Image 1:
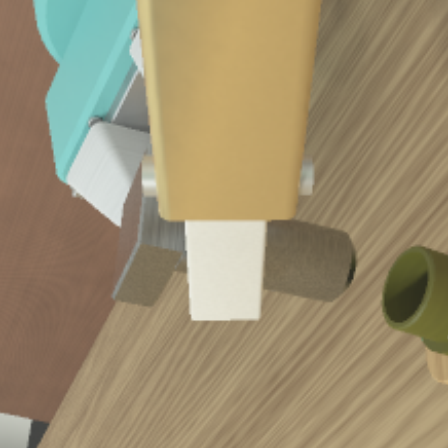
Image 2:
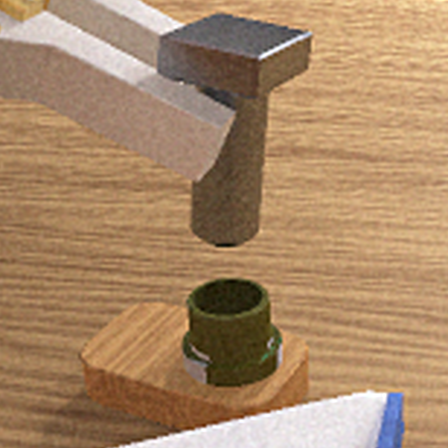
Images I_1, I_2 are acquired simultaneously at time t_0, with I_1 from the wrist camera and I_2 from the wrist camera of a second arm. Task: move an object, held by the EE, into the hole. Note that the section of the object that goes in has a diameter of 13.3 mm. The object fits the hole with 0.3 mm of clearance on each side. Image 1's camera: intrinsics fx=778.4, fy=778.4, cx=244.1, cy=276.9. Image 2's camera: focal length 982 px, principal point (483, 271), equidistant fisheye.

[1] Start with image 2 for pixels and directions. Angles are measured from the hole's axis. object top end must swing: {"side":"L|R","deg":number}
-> {"side":"L","deg":6}
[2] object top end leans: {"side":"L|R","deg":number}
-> {"side":"R","deg":6}
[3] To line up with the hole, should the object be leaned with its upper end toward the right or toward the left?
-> Its upper end should be leaned toward the left.
